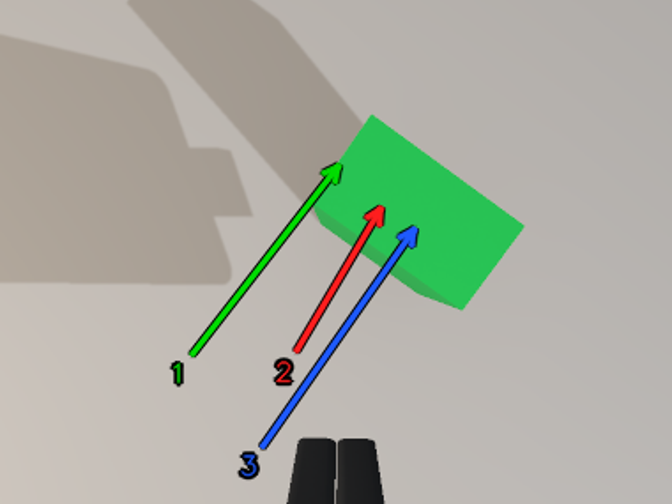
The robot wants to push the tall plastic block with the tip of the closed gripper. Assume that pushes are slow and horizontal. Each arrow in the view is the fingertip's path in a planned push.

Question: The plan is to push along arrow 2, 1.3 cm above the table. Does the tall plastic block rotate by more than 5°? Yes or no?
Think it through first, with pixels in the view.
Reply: The push goes from (296, 350) to (380, 208).
In the view, it goes mostly up.
The center of mass is at (400, 225). Projected to the push's height, it's at (393, 229).
The push's line passes left of the center of mass.
Pushing up, left of the center of mass, turns it clockwise.
Answer: Yes
